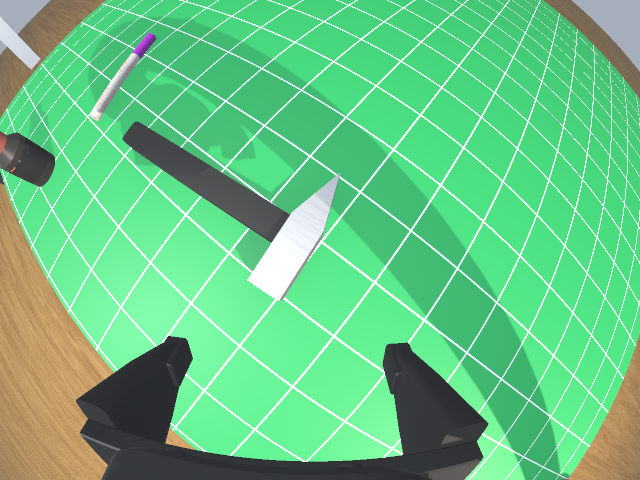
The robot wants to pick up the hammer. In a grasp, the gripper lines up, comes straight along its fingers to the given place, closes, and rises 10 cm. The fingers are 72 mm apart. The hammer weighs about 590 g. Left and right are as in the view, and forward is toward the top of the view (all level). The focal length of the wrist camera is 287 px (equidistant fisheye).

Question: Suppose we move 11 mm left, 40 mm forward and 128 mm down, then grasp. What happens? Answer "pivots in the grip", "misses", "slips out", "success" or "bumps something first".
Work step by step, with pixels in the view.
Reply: Open fingertips: (243, 269) and (331, 271)
Their height above the table: 9 mm
Way in: clear.
The fingers overlap it by 25 mm from their tips.
Width at the pads: 38 mm
Once gripped, the pads press on it about 10° from head-on.
Weight: about 590 g
Center of mass: (283, 235)
That's more twist than the pads can resist.
Answer: pivots in the grip

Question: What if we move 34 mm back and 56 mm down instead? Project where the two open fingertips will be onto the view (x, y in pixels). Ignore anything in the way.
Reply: (232, 386) and (358, 389)

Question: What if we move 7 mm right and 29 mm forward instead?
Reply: (207, 274) and (401, 277)

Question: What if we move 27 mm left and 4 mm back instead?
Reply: (134, 351) and (309, 368)

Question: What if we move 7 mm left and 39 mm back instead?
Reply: (182, 434) and (362, 446)
